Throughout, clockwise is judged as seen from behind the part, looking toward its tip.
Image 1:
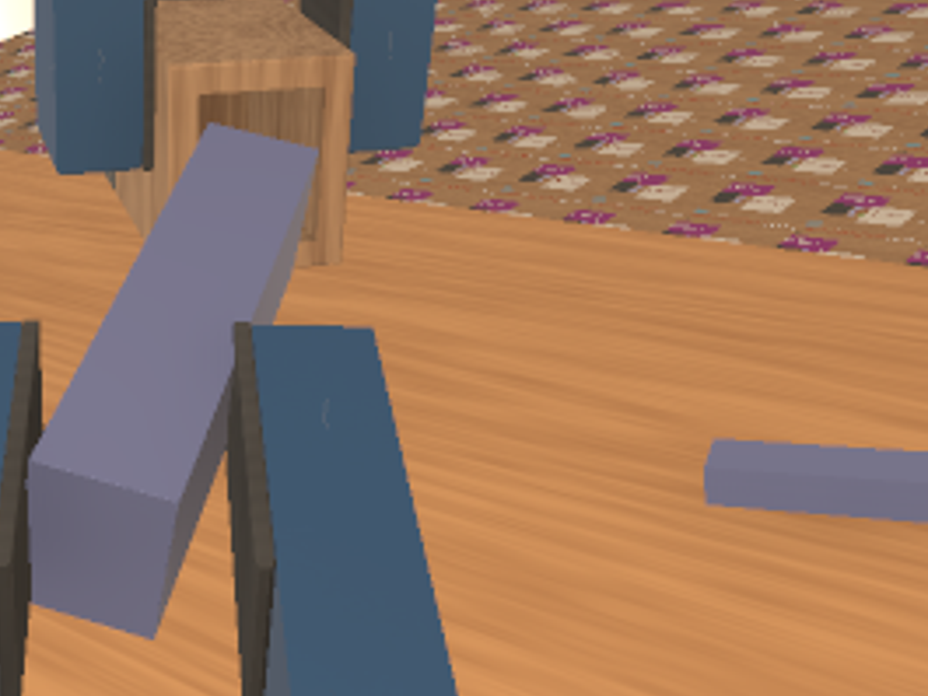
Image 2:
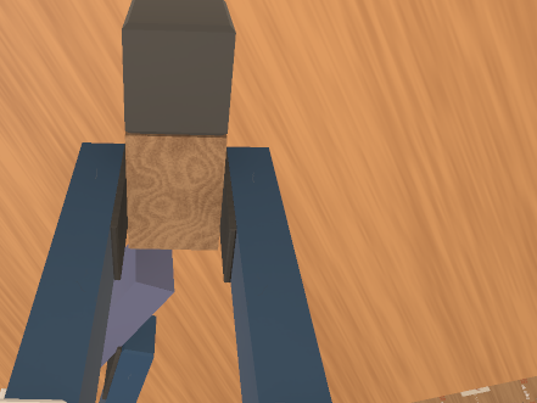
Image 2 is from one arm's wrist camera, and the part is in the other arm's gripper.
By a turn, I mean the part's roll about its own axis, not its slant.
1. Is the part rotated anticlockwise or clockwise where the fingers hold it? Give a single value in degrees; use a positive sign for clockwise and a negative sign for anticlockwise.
+6.0

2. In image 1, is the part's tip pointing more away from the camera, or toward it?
Away
